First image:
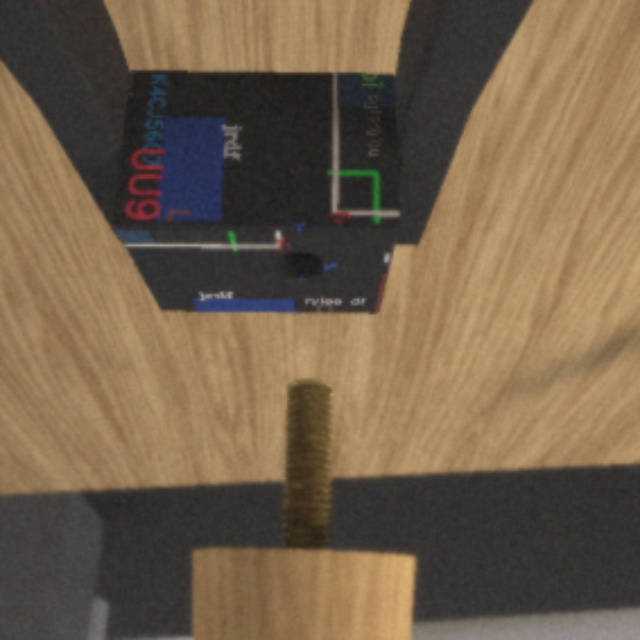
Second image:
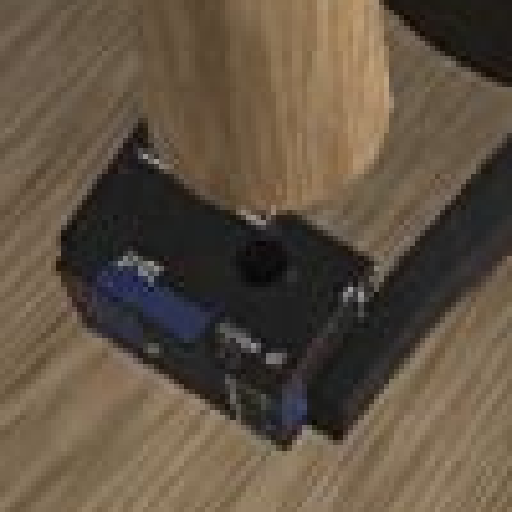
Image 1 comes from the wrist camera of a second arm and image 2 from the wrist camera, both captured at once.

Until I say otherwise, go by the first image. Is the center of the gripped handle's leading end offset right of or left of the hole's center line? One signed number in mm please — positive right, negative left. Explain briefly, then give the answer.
Leading end at (310, 386), hole at (299, 265)
Gap along the axis ≈ 18.2 mm
Pushed straight in, it lands at (312, 254)
Its miss has a component of 12.4 px right
Scale that way ≈ 7.51 px/mm
Offset = 12.4 / 7.51 = 1.7 mm
Answer: 1.7
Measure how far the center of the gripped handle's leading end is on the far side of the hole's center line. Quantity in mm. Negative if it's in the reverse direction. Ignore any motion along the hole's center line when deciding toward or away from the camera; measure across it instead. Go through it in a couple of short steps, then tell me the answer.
The first image: leading end at (310, 386), hole at (299, 265)
The second image: leading end at (280, 189), hole at (261, 261)
Let g be the gap along the axis, d the offset away from the first image's camera, and s the offset to the right in the first image
s ≈ 1.7 mm
In the first image it looks 14.2 mm out along the axis: 0.86 g + 0.52 d - 0.01 s = 14.2
In the second image it looks 8.1 mm out along the axis: 0.39 g - 0.69 d - 0.61 s = 8.1
Solving: g = 18.3 mm, d = -2.9 mm
Answer: -2.9
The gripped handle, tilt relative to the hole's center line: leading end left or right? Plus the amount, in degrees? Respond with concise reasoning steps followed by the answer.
Leading end at (310, 386)
20 mm back along its center line: (304, 553)
If it were straight, that would be at (308, 553)
The difference has a component of 3.3 px left
At about 8.81 px/mm, that's 3.3 / 8.81 = 0.4 mm
Its tail end leans asin(0.4 / 20) = 1° that way, so its leading end points right
Answer: 1° right
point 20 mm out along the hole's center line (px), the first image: (296, 406)
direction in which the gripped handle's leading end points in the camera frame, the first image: [0.03, -0.97, 0.25]
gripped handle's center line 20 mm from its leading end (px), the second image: (268, 102)
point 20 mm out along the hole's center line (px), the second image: (253, 193)
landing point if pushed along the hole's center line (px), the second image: (285, 251)
